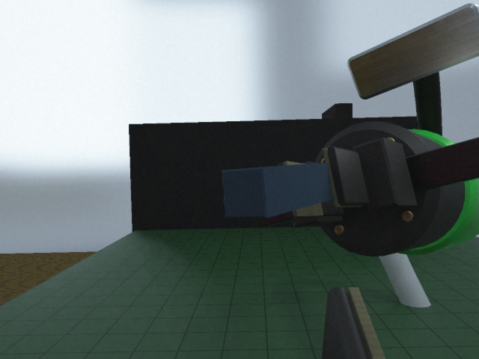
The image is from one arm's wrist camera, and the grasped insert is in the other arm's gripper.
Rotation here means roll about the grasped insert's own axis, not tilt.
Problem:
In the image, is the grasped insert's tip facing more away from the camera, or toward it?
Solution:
toward
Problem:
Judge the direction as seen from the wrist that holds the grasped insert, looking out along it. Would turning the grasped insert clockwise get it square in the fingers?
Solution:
yes
